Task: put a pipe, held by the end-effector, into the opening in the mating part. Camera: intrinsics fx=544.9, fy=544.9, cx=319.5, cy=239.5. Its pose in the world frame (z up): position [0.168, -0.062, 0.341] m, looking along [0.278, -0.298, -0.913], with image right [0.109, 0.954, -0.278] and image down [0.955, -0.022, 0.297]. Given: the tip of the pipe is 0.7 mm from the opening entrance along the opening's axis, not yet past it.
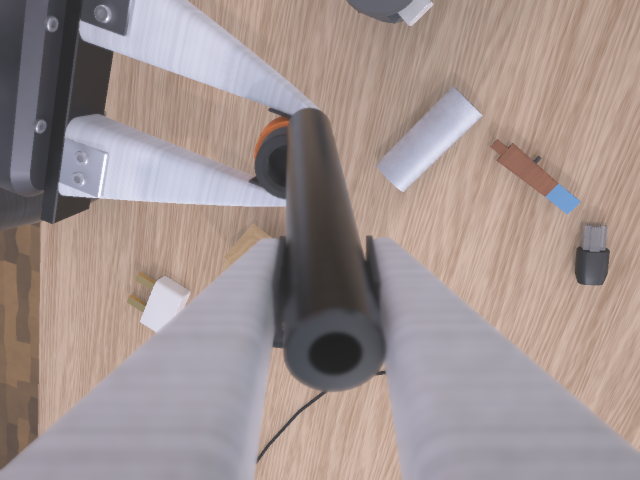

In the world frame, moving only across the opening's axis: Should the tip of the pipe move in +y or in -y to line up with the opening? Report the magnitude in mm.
8.1 mm -y

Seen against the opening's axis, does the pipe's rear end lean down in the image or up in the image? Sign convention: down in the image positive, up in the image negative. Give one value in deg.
3

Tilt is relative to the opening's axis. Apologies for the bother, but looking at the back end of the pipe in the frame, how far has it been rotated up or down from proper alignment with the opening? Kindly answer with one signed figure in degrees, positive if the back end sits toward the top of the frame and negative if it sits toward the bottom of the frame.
-3°

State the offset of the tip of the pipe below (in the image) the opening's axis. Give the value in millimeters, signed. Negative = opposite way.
-12.2

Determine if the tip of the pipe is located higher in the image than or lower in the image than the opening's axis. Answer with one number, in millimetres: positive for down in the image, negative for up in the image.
-12.2

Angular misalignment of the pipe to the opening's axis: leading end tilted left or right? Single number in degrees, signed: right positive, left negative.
-3

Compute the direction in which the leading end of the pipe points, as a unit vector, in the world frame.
[-0.19, -0.30, -0.93]

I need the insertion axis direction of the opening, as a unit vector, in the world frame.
[-0.13, -0.26, -0.96]

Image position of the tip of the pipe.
(309, 129)

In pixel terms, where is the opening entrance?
(288, 167)

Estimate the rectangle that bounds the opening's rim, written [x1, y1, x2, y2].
[266, 146, 310, 189]

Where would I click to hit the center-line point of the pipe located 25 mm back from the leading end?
(312, 155)

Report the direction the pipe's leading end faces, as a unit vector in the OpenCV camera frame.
[-0.05, -0.45, 0.89]

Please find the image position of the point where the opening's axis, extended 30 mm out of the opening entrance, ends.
(281, 199)

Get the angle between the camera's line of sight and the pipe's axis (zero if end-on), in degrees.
16

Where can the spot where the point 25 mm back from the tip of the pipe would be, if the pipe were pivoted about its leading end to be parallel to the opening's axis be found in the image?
(307, 150)

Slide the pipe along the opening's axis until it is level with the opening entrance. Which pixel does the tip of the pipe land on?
(309, 129)
